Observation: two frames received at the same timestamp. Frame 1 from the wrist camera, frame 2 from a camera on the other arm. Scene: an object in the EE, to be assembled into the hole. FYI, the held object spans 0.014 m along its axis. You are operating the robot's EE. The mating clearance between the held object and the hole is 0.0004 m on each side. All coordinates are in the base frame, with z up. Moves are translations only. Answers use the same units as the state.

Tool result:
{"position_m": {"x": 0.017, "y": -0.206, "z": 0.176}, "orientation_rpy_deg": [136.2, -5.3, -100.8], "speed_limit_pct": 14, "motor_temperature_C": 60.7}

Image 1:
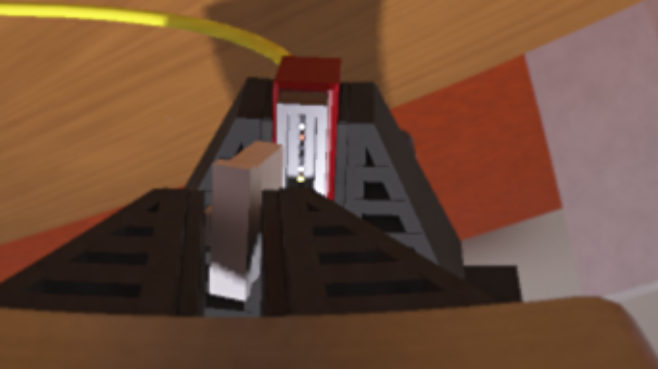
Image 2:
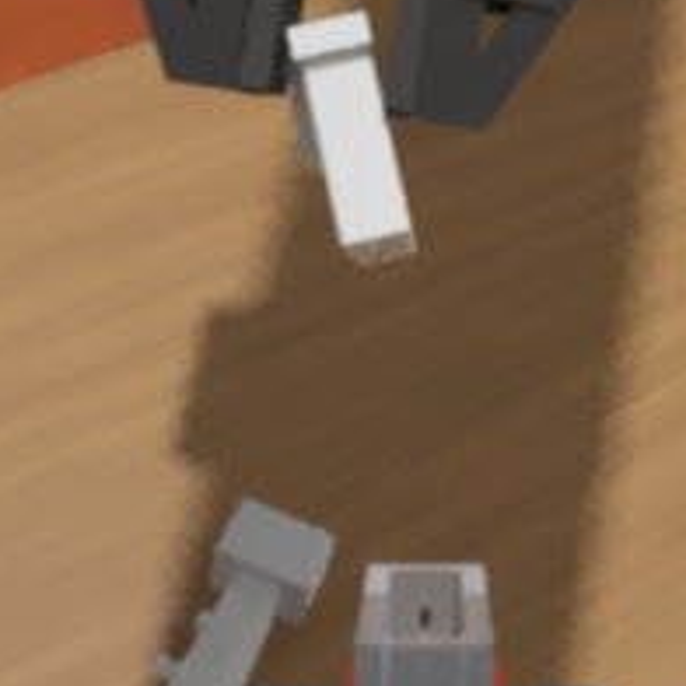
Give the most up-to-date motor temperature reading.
60.7 C
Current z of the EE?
0.176
